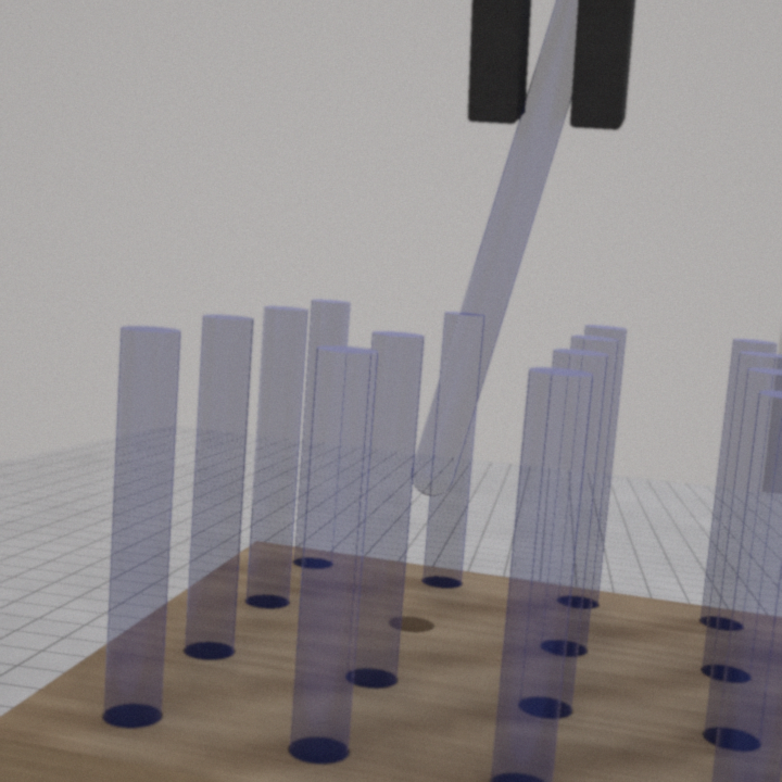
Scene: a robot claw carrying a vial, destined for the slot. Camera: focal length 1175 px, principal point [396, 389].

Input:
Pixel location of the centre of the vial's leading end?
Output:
[426, 494]

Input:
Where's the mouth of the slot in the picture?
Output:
[411, 624]

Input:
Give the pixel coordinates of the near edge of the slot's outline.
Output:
[410, 632]

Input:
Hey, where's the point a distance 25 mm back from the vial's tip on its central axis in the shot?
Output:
[466, 364]

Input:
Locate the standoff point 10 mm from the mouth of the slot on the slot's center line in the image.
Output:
[415, 571]

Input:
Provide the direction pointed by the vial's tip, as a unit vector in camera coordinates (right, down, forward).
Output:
[-0.29, 0.96, 0.01]

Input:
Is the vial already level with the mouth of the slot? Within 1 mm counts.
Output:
No

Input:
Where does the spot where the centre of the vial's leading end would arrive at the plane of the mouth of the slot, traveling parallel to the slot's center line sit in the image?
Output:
[416, 616]

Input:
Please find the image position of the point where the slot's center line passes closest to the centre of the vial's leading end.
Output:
[421, 500]

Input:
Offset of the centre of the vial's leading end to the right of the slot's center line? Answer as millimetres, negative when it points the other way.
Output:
1

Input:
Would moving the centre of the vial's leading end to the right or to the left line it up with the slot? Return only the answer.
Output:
Left

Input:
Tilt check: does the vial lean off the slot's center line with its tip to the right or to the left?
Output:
Left

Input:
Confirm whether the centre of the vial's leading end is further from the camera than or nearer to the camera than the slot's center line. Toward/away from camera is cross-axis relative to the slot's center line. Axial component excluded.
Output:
Further

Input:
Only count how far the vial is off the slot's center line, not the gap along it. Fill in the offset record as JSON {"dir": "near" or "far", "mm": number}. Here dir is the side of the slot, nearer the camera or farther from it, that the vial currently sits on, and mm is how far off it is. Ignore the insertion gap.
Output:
{"dir": "far", "mm": 5}

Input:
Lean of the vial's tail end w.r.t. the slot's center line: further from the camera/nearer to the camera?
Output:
Further

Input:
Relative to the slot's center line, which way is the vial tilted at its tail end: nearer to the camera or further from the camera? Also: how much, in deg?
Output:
8 degrees further
